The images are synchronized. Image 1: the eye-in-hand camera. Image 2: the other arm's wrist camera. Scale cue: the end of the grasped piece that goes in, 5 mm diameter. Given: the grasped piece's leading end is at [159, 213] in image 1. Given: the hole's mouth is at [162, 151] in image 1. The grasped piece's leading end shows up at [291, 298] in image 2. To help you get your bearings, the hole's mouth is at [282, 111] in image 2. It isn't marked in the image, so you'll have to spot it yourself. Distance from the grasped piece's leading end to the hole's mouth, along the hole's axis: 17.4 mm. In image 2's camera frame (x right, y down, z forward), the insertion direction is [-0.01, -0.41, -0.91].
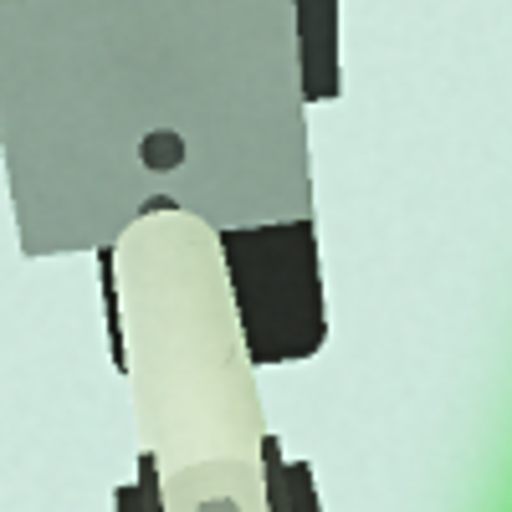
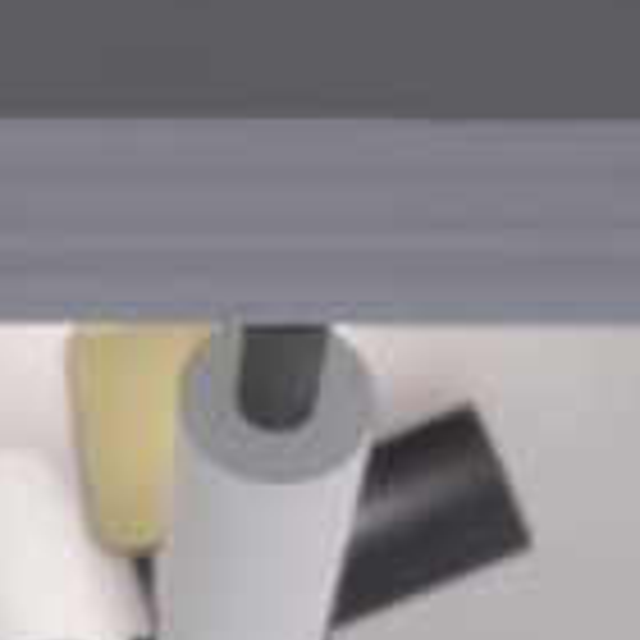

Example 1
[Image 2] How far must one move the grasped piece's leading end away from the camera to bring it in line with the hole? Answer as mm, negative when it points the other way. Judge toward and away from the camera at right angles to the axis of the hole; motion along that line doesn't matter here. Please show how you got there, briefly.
Leading end at [291, 298], hole at [282, 111]
Gap along the axis ≈ 17.4 mm
Pushed straight in, it lands at [311, 104]
Its miss has a component of 9.7 px away from the camera
Scale that way ≈ 16.67 px/mm
Offset = 9.7 / 16.67 = 0.6 mm
Final answer: -0.6
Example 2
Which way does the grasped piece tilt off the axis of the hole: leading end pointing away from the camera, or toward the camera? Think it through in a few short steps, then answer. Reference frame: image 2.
Leading end at [291, 298]
30 mm back along its center line: [253, 546]
If it were straight, that would be at [267, 536]
The difference has a component of 10.8 px toward the camera
At about 13.07 px/mm, that's 10.8 / 13.07 = 0.8 mm
Its back end leans asin(0.8 / 30) = 2° that way, so its leading end points away from the camera
Final answer: away
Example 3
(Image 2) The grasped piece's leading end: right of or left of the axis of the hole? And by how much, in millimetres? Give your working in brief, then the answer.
Leading end at [291, 298], hole at [282, 111]
Gap along the axis ≈ 17.4 mm
Pushed straight in, it lands at [311, 104]
Its miss has a component of 27.7 px right
Scale that way ≈ 20.5 px/mm
Offset = 27.7 / 20.5 = 1.4 mm
Final answer: right, 1.4 mm
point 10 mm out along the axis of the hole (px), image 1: [167, 187]
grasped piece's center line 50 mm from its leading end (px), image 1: [209, 473]
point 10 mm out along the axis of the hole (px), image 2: [272, 229]
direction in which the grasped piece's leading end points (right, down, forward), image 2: [0.03, -0.44, -0.90]
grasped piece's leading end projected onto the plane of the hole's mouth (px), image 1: [151, 149]
